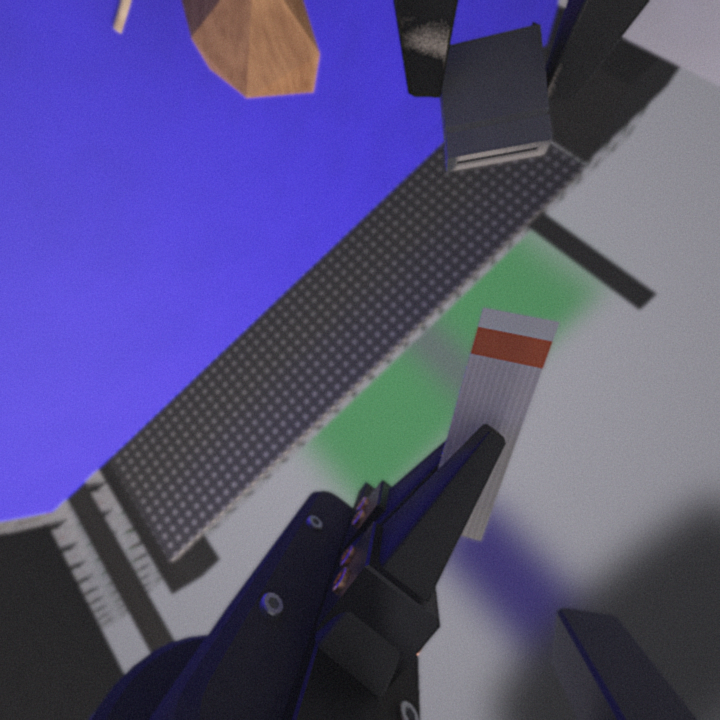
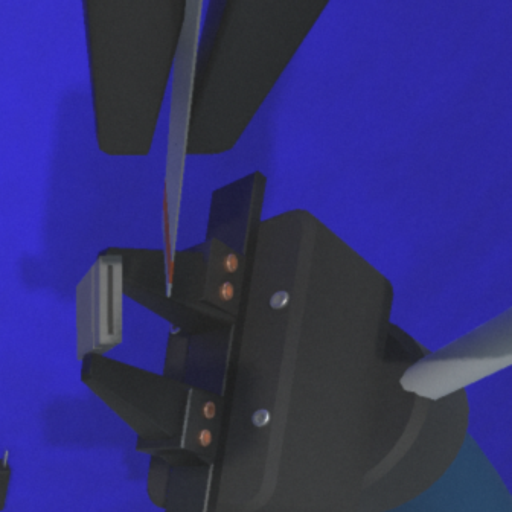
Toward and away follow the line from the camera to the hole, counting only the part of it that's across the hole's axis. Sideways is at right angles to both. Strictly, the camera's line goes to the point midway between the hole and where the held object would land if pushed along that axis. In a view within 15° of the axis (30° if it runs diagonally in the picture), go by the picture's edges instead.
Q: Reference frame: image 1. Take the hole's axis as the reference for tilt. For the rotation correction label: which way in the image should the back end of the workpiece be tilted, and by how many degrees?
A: Right, 21.3°
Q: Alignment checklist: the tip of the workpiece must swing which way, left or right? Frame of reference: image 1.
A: left
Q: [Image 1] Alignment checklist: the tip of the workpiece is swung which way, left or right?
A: right
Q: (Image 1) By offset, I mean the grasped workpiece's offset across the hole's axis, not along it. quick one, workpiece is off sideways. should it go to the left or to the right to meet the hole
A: to the left
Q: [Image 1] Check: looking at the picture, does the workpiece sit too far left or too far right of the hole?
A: Too far right
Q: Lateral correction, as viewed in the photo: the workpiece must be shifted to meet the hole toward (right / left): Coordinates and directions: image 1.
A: Left
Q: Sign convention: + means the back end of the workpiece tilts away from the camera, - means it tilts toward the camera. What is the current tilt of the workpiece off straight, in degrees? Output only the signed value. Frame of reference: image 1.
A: +14.7
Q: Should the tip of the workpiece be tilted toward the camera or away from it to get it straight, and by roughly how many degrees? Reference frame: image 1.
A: Away from the camera, 14.7°
